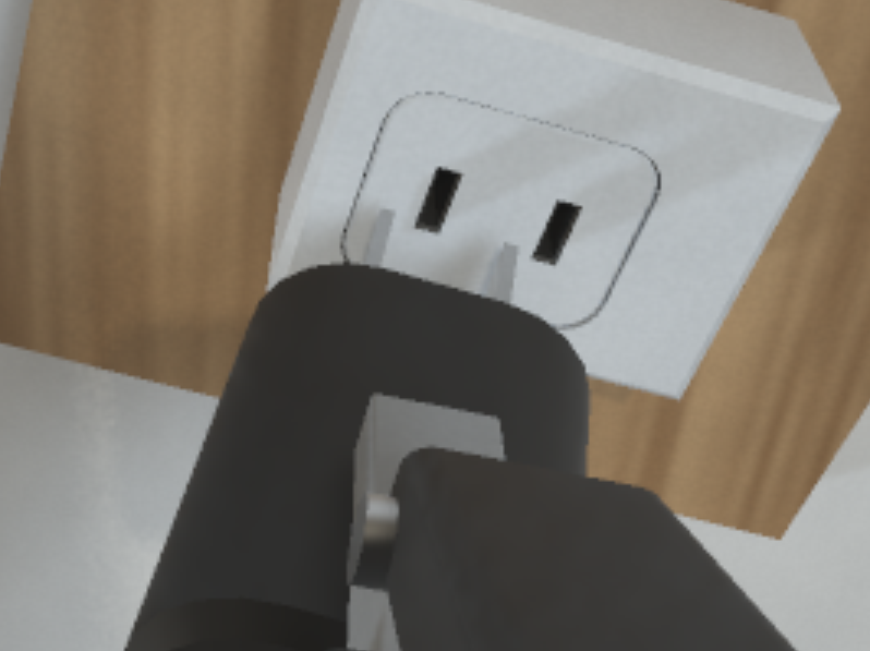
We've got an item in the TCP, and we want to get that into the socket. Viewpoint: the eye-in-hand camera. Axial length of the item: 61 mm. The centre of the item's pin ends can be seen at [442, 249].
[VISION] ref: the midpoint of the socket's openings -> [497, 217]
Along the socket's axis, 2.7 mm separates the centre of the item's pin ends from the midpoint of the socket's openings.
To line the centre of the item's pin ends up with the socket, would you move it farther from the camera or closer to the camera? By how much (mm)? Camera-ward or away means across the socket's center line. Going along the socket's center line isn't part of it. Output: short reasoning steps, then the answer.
Tip at [442, 249], socket at [497, 217]
Gap along the axis ≈ 2.7 mm
Pushed straight in, it lands at [441, 235]
Its miss has a component of 14.2 px farther from the camera
Scale that way ≈ 8.29 px/mm
Offset = 14.2 / 8.29 = 1.7 mm
Answer: closer, 1.7 mm
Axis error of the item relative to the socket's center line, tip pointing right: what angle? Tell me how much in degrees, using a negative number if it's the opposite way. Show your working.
Tip at [442, 249]
20 mm back along its center line: [416, 371]
If it were straight, that would be at [446, 371]
The difference has a component of 30.7 px left
At about 11.17 px/mm, that's 30.7 / 11.17 = 2.7 mm
Its rear end leans asin(2.7 / 20) = 8° that way, so its tip points right
Answer: 8
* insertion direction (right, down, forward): [0.05, -0.56, 0.83]
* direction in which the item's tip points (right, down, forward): [0.19, -0.56, 0.81]
